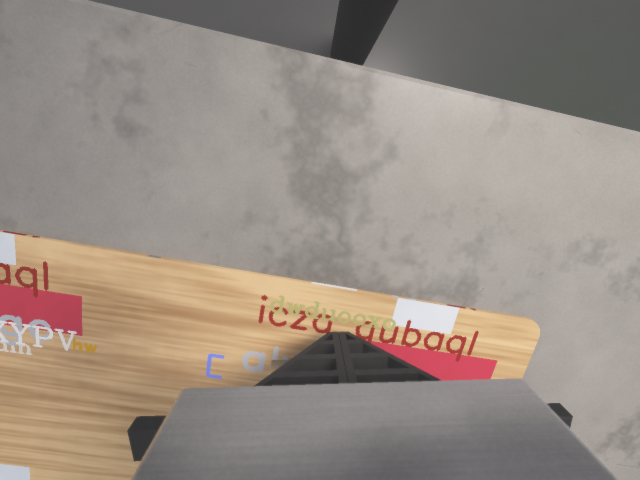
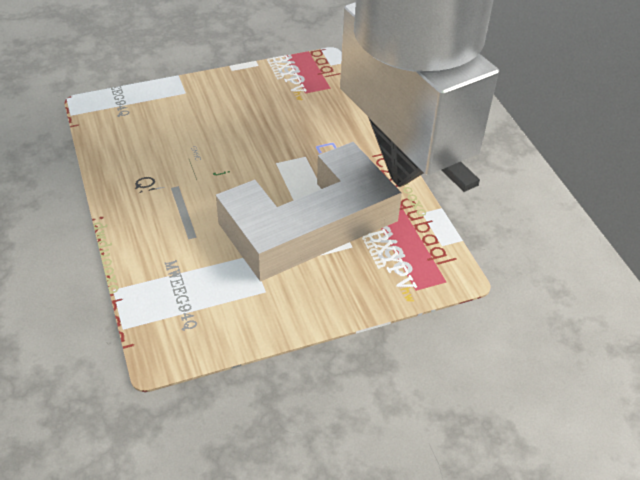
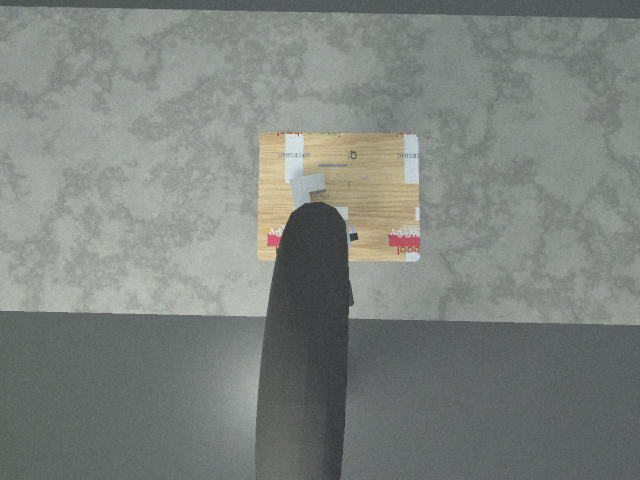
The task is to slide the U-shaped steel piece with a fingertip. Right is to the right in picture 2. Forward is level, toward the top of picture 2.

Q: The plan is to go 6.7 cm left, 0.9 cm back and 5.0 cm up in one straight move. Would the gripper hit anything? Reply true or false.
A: true
